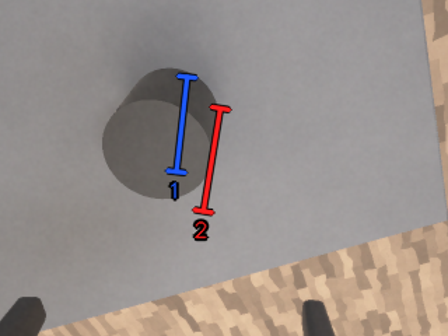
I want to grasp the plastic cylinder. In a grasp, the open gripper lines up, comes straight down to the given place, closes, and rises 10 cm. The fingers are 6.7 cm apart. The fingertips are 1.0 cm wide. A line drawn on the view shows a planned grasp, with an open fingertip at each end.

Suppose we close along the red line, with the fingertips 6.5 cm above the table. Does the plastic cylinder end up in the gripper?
No.
